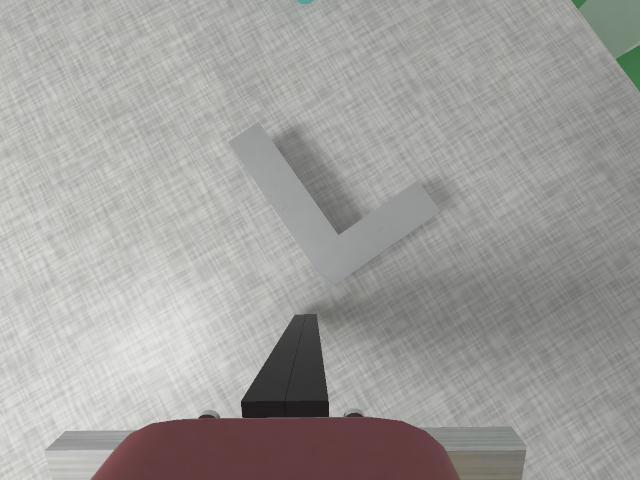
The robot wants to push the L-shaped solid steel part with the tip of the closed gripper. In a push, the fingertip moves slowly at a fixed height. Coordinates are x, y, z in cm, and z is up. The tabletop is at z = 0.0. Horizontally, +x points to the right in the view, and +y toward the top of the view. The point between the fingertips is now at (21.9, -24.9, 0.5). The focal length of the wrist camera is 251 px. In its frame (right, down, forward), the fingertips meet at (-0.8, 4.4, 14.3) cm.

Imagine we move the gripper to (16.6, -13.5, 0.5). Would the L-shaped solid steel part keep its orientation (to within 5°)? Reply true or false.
true

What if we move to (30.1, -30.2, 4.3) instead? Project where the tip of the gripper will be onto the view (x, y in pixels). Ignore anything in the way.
(506, 477)
